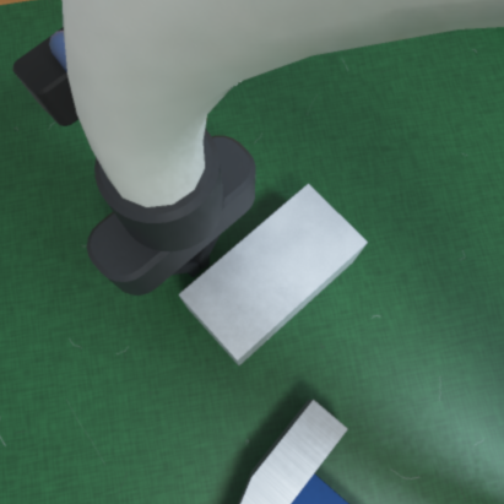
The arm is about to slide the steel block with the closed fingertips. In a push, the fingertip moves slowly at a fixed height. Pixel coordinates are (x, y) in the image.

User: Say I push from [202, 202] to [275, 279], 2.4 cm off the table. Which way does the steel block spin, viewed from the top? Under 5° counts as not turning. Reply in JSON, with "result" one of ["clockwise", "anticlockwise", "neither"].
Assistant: {"result": "neither"}
